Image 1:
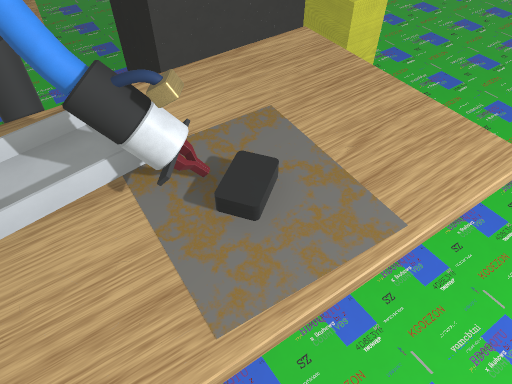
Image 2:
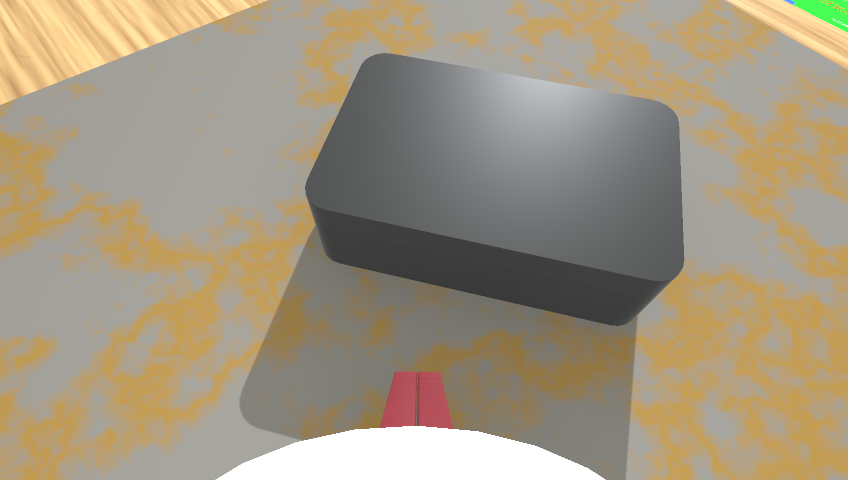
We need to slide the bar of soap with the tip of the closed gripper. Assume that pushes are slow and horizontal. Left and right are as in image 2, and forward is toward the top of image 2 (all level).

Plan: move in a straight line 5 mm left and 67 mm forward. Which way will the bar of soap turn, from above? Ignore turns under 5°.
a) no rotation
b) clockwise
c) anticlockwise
b

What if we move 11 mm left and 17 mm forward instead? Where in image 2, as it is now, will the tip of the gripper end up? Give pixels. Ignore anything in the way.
[373, 324]

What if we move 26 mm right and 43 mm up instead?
[582, 328]

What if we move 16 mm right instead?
[484, 395]

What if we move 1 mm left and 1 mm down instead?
[412, 396]
